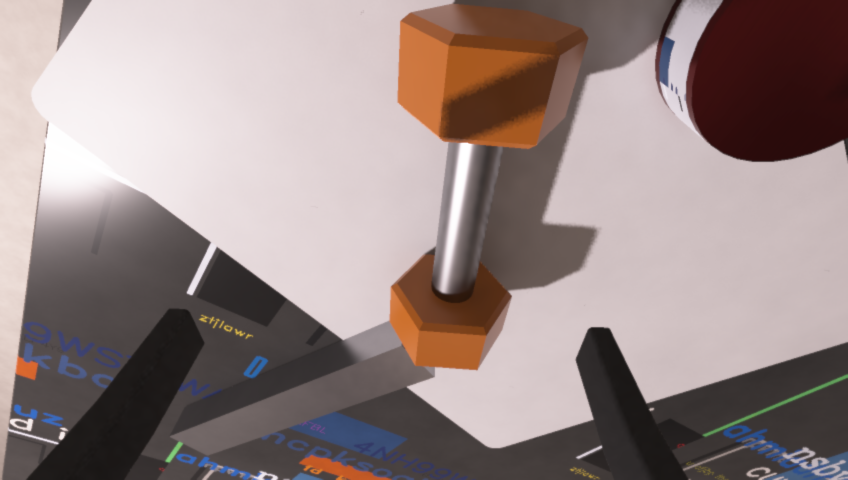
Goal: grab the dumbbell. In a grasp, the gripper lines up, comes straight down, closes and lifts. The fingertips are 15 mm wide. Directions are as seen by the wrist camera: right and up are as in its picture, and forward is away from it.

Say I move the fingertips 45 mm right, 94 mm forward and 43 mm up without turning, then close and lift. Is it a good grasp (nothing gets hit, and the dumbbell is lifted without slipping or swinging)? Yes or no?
Yes

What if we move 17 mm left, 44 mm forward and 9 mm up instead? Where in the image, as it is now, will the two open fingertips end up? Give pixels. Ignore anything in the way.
(215, 281) and (493, 293)

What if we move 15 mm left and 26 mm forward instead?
(194, 311) and (506, 325)

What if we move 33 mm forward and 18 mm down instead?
(248, 359) and (545, 373)

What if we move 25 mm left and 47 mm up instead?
(107, 157) and (490, 172)

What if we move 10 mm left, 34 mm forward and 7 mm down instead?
(220, 327) and (516, 340)

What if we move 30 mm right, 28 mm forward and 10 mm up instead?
(328, 282) and (638, 296)

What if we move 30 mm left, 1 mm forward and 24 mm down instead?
(92, 411) and (471, 429)
